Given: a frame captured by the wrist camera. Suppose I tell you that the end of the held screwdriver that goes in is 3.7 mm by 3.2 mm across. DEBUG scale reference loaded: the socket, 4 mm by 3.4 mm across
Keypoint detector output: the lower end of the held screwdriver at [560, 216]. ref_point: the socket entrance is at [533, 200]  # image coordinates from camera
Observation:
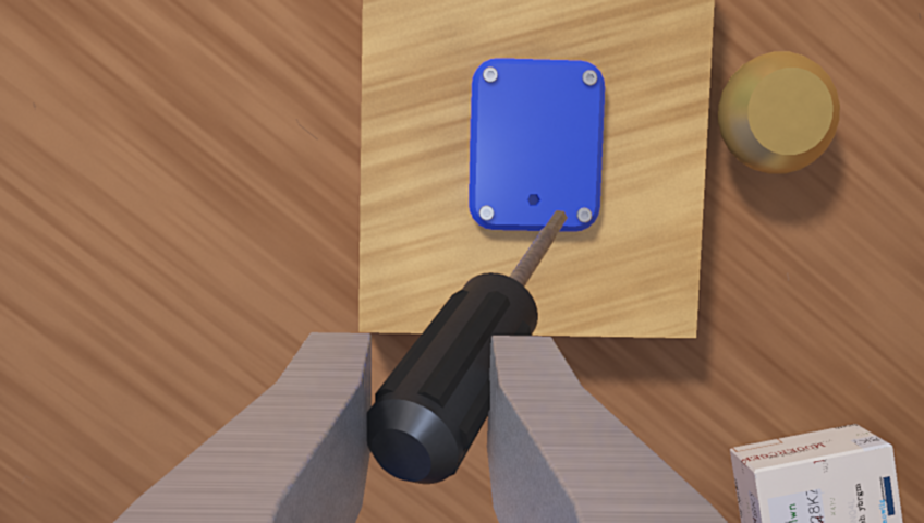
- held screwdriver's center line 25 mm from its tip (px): [526, 266]
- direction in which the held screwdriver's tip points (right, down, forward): [0.36, -0.45, 0.82]
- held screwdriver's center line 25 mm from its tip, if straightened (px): [579, 223]
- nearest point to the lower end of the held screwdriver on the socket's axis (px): [571, 211]
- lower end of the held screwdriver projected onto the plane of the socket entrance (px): [525, 203]

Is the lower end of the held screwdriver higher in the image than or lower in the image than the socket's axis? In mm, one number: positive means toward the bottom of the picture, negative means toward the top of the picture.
1.2

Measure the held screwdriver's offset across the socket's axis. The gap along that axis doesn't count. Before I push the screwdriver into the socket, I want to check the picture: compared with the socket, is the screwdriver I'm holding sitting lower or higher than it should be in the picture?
lower

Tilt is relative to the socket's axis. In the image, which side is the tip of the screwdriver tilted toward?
Right

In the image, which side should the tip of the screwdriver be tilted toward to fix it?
Left

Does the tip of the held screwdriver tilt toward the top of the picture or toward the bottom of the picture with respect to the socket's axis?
up

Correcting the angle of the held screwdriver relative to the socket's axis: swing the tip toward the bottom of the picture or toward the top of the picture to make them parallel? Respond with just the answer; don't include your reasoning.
down
